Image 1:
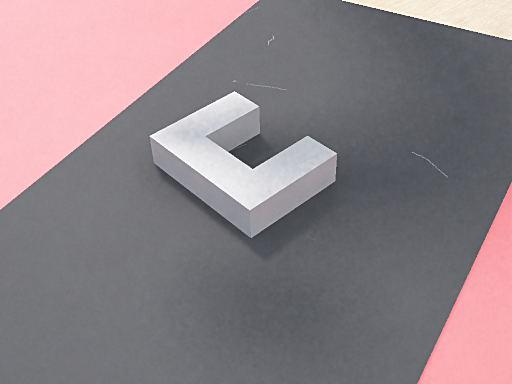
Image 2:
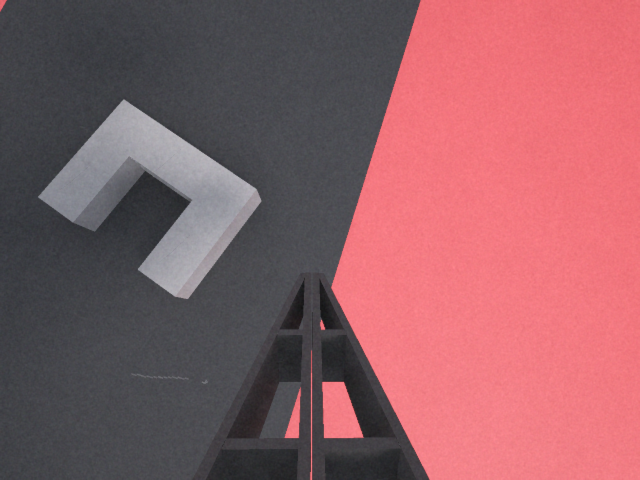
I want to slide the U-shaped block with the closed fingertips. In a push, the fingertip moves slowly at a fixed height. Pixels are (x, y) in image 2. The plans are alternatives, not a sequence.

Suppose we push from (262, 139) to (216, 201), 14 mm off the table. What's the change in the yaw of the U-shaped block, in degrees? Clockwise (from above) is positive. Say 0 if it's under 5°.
25

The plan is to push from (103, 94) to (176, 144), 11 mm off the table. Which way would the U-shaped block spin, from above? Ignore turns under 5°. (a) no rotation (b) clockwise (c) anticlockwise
b

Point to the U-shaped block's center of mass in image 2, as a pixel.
(161, 191)

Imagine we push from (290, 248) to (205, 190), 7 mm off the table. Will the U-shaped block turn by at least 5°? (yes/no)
yes

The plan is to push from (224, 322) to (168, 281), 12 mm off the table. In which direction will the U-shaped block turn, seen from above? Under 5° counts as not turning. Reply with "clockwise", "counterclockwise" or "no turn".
clockwise

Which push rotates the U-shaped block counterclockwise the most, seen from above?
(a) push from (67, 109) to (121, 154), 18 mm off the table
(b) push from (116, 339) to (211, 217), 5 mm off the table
(b)
